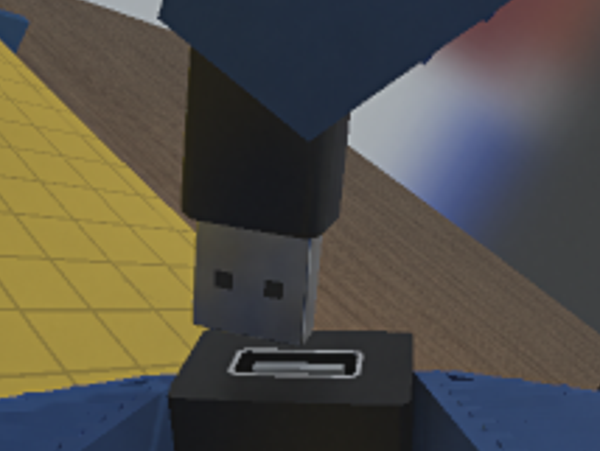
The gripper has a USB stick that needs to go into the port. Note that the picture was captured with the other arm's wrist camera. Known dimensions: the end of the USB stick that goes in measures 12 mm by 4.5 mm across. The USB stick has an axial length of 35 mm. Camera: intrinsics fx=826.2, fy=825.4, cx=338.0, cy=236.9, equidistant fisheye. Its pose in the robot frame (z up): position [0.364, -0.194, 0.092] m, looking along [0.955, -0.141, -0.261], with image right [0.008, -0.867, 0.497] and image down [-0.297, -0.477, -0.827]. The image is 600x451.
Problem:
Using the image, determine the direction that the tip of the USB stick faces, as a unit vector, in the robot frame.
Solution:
[0.00, -0.41, -0.91]
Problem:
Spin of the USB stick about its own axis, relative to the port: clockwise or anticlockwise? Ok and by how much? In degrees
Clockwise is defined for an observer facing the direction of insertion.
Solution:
clockwise, 8°
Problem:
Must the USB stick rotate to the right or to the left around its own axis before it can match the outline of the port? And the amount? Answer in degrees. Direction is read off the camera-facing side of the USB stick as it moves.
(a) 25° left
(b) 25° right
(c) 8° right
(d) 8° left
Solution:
c
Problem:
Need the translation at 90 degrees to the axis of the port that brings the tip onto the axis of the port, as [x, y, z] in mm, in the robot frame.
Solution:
[0.0, -3.7, 2.3]
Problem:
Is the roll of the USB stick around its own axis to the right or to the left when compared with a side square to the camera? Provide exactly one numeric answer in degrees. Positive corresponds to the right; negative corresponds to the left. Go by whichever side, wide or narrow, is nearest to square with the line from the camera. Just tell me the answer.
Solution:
-18
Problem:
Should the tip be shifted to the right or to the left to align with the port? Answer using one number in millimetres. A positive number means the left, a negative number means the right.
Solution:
-4.4
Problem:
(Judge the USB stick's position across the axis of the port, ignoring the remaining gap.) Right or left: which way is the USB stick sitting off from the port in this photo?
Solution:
left
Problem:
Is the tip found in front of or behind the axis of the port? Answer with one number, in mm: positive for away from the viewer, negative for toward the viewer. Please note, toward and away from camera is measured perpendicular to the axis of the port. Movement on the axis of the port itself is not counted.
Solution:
0.5
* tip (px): (252, 328)
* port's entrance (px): (296, 363)
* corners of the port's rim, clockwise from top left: (242, 351), (358, 353), (354, 376), (232, 372)
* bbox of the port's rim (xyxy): [232, 351, 358, 376]
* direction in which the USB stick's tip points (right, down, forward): [-0.10, 0.95, 0.30]
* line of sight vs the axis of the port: 63°
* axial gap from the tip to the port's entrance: 4.1 mm
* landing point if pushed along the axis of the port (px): (255, 363)
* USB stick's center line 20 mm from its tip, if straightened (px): (238, 138)
